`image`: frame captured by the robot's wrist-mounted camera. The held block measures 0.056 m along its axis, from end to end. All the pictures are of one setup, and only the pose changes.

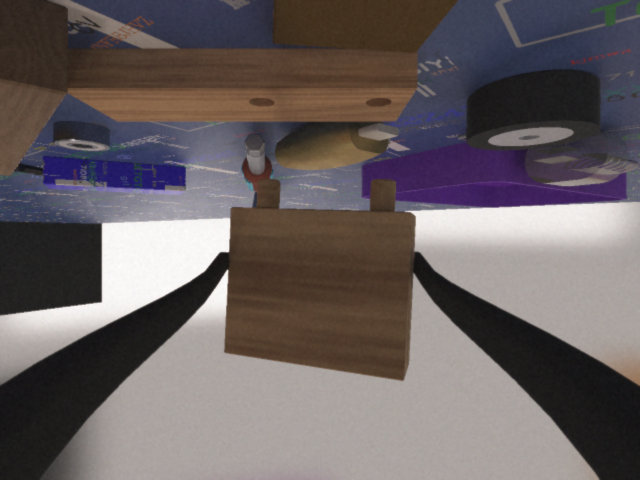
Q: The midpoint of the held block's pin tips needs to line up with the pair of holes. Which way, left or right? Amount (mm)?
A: 1.1 mm left

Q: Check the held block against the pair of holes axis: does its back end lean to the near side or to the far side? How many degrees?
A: 1 degree to the far side
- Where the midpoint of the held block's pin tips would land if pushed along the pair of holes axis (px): (323, 99)
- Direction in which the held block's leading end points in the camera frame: [0.05, -1.00, -0.01]
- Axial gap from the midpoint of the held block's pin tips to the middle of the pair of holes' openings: 25.0 mm

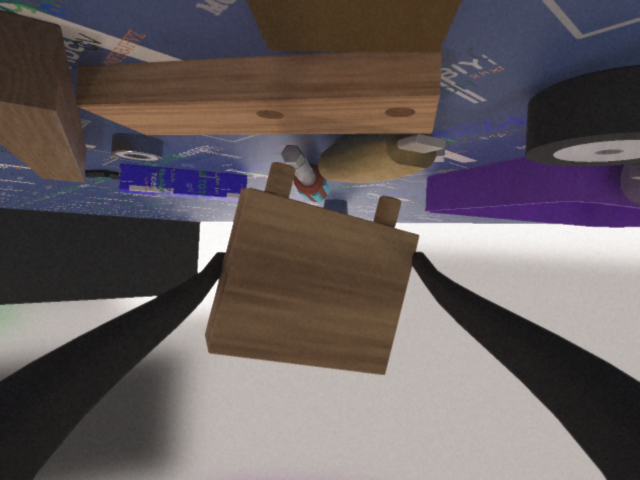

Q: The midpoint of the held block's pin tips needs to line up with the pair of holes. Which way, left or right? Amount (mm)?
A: 3.3 mm left

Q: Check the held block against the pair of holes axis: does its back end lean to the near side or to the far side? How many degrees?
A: 0 degrees
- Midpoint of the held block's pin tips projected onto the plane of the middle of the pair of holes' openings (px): (343, 126)
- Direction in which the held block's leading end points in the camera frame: [0.24, -0.97, 0.00]
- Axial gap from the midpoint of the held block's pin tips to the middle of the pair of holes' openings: 17.4 mm

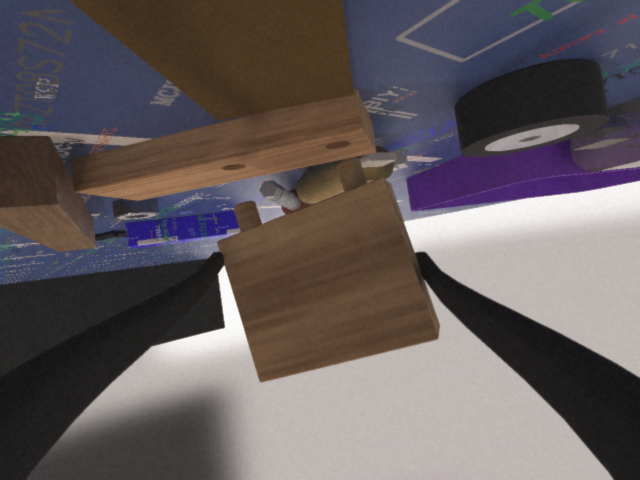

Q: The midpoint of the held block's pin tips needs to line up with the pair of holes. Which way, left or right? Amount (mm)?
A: 1.7 mm left

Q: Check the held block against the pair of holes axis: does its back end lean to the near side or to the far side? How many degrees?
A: 3 degrees to the near side
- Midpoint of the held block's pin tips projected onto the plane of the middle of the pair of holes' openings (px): (288, 151)
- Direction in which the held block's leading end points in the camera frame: [-0.31, -0.95, 0.08]
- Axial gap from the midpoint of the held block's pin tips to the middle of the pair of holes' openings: 10.4 mm

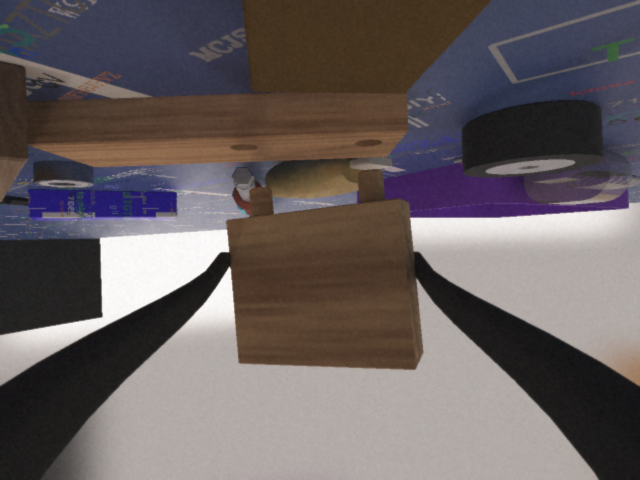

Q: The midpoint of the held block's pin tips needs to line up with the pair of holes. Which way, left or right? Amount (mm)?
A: 1.4 mm left

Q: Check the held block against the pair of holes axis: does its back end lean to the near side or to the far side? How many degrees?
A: 0 degrees
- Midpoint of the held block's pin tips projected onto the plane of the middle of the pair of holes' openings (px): (310, 149)
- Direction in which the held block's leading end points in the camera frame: [-0.09, -1.00, 0.01]
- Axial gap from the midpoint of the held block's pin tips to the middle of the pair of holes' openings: 9.7 mm

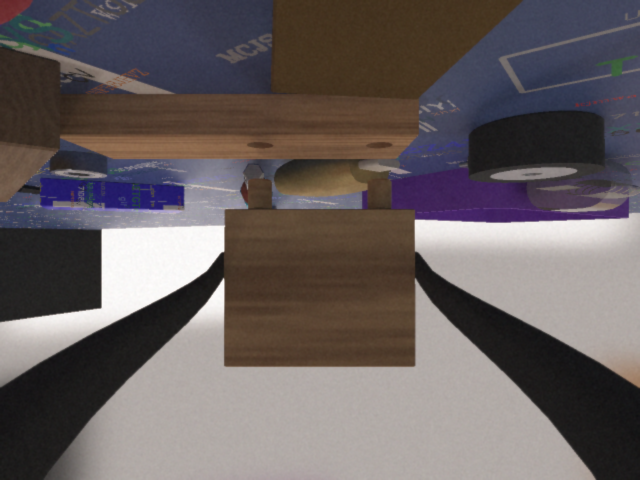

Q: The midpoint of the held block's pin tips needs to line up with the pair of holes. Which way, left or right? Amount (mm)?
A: 0.0 mm

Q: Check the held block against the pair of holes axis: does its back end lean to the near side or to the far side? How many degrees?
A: 0 degrees
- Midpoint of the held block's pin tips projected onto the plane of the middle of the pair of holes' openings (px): (319, 145)
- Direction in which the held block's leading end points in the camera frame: [0.00, -1.00, 0.01]
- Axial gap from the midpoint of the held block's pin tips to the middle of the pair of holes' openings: 10.8 mm

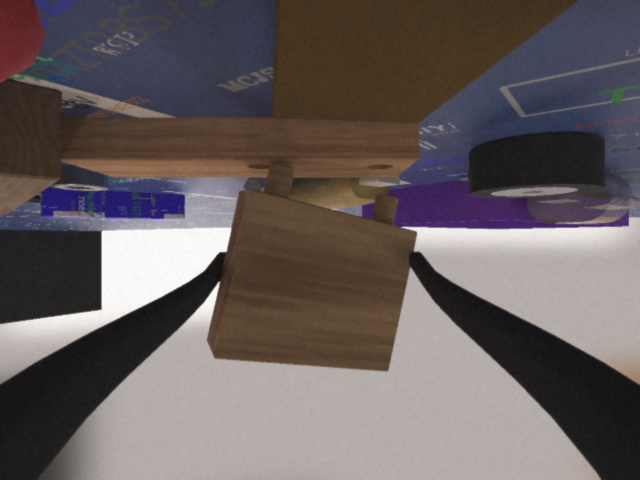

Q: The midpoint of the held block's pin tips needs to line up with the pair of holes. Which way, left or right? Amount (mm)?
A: 5.5 mm left

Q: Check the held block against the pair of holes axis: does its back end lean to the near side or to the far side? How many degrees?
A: 1 degree to the near side
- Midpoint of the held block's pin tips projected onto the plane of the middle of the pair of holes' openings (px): (338, 166)
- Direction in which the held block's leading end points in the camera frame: [0.21, -0.98, 0.01]
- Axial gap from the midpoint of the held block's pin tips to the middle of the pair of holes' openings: 4.6 mm

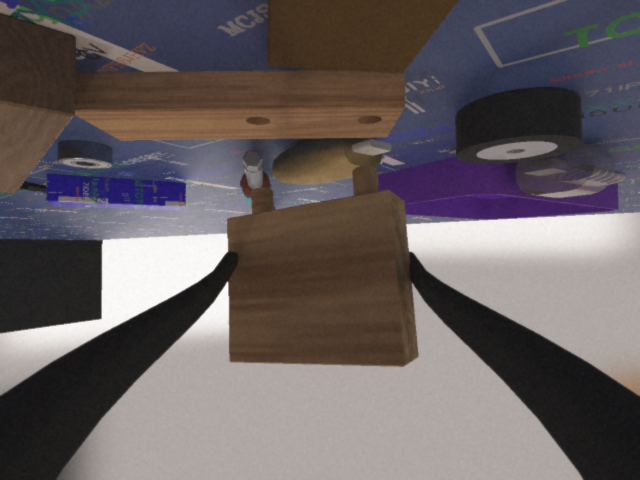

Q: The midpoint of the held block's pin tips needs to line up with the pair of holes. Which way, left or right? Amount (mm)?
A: 1.4 mm right

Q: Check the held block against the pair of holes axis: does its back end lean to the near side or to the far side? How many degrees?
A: 7 degrees to the near side
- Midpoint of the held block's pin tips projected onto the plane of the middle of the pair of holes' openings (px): (309, 115)
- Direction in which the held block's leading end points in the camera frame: [-0.05, -0.99, 0.16]
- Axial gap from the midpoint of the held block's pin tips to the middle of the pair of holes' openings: 20.8 mm

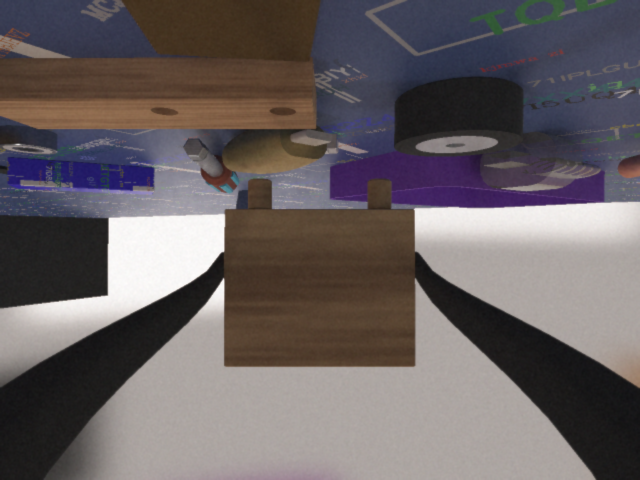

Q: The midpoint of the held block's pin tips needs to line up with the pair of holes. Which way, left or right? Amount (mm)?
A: 29.8 mm left

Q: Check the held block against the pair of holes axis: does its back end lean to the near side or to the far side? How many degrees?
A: 1 degree to the near side
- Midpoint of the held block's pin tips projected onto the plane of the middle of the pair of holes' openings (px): (320, 111)
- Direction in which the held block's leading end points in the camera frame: [0.00, -1.00, 0.01]
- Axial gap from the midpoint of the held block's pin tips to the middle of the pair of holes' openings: 21.0 mm
